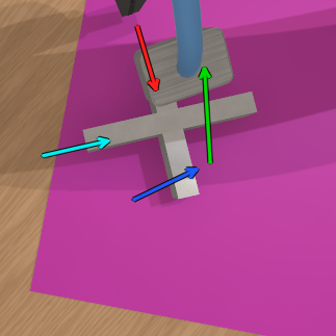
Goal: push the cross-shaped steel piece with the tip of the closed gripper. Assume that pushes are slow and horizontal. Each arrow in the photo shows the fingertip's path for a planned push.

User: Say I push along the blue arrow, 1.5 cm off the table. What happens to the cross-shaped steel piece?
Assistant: It slides, and turns counterclockwise by about 25° (seen from above).
